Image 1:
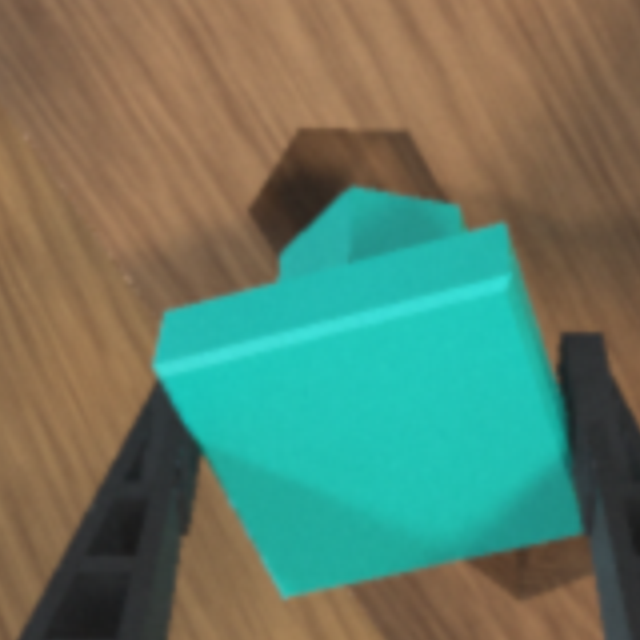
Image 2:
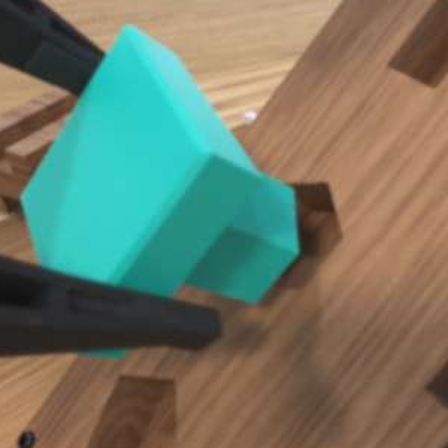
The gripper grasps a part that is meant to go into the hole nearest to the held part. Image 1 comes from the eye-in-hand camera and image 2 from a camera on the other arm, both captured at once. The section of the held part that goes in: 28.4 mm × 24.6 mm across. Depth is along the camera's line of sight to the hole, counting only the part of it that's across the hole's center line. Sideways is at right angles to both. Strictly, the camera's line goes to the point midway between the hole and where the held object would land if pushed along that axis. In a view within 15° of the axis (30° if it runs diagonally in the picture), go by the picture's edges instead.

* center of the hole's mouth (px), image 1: (352, 214)
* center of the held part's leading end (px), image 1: (385, 271)
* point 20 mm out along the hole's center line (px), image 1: (344, 281)
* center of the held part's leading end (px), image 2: (251, 239)
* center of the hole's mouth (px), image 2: (288, 234)
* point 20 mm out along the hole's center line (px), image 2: (232, 196)
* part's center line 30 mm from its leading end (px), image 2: (125, 190)
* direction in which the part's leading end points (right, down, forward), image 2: [0.60, 0.19, 0.77]
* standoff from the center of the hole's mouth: 11.3 mm
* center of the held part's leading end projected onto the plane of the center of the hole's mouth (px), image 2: (282, 257)
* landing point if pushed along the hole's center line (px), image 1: (387, 234)
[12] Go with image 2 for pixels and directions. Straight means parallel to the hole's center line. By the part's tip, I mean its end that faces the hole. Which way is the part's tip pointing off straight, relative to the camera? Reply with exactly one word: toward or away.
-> toward
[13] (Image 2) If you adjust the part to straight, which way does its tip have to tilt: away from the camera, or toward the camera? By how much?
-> Away from the camera, 4 degrees
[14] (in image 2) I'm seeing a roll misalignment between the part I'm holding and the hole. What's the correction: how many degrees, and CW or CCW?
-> 11° CCW
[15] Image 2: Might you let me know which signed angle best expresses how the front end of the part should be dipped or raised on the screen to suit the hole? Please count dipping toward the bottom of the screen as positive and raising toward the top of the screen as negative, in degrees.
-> +8°
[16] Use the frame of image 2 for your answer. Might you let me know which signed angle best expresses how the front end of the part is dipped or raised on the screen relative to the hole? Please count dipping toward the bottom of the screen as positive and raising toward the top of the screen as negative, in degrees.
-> -8°
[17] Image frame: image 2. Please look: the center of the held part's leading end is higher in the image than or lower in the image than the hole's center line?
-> lower
